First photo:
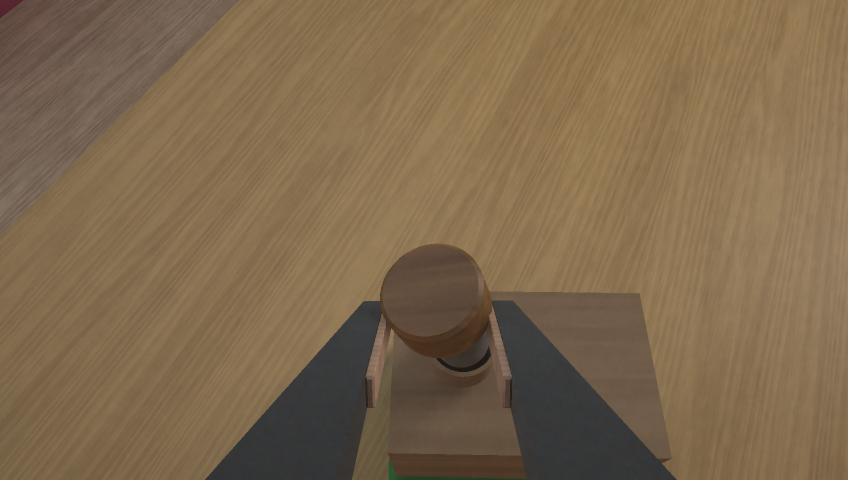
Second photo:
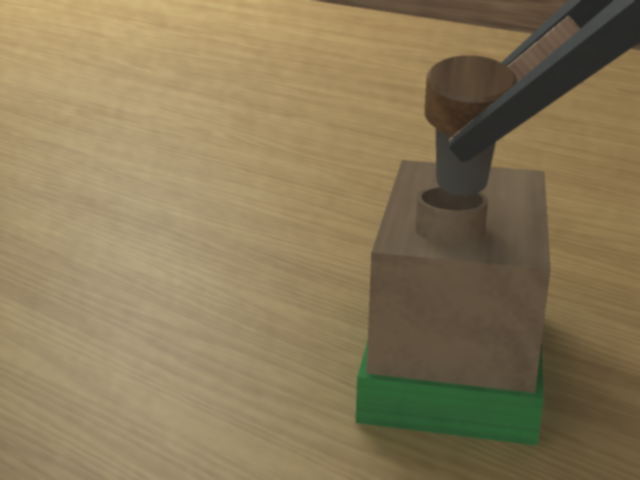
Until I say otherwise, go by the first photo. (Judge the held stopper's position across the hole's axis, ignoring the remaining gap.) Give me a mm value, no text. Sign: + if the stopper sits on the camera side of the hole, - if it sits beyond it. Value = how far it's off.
2.3
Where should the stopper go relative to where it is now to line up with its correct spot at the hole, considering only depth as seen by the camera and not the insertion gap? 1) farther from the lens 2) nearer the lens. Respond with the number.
1
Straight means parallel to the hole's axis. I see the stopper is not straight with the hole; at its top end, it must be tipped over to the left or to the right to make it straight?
It must be tipped to the right.
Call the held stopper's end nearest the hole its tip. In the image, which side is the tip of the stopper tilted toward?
Right
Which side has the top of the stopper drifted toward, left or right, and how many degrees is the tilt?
Left, 15°
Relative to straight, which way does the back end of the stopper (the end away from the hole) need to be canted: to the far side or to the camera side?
Far side
